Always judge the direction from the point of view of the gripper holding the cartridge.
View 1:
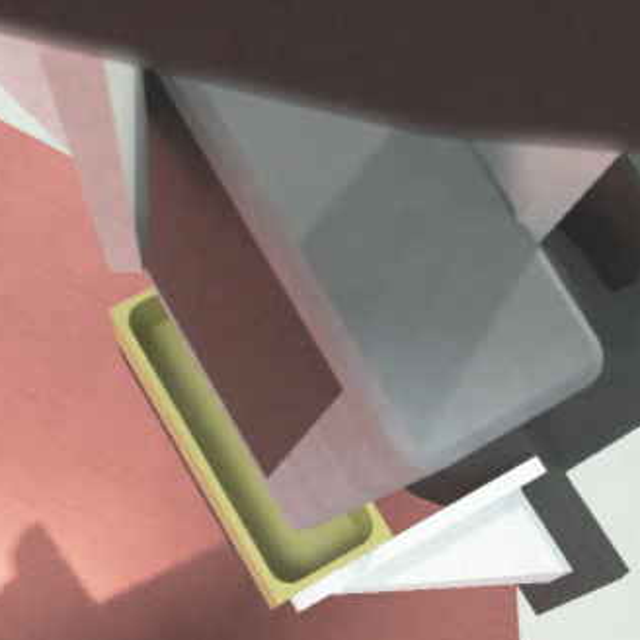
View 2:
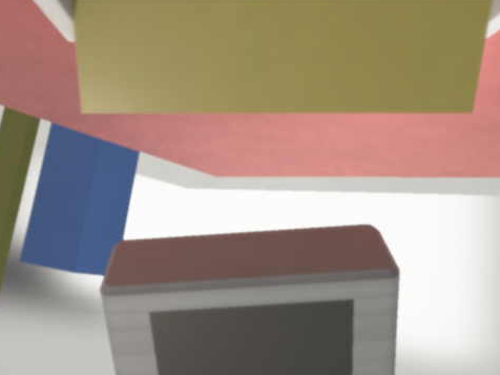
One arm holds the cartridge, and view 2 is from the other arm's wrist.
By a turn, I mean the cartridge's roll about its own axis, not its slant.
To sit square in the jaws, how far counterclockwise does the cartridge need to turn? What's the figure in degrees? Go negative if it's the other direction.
-29
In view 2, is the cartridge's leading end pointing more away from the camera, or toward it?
toward
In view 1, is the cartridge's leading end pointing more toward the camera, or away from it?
away
